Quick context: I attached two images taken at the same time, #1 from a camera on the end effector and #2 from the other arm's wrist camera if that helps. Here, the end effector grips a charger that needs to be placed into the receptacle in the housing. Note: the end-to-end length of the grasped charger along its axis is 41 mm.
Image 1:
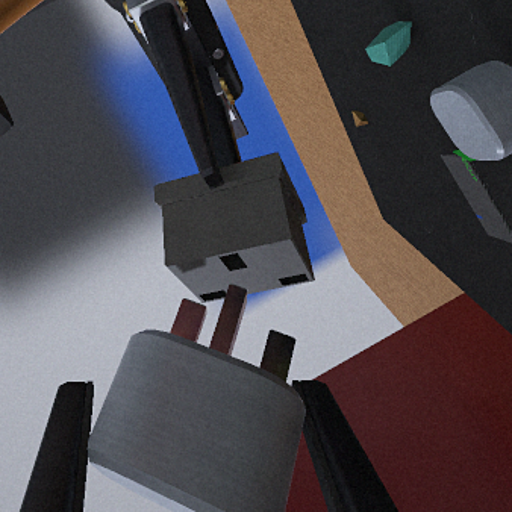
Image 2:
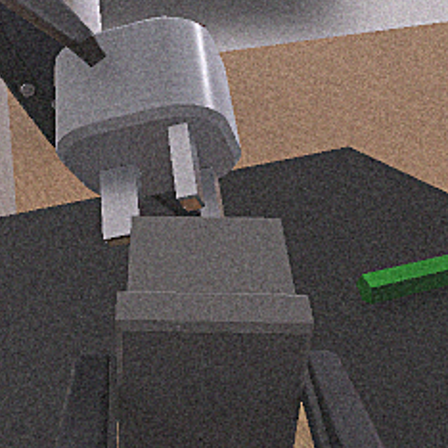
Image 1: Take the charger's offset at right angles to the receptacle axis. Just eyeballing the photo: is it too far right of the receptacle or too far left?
It's too far left.
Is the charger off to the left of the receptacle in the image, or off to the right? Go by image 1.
It's off to the left.
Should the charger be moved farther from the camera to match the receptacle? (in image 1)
Yes
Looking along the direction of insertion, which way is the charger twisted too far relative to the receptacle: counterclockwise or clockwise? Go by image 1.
clockwise
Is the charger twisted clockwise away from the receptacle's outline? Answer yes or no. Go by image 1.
Yes
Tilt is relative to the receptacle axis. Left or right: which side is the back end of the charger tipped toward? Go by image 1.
Left
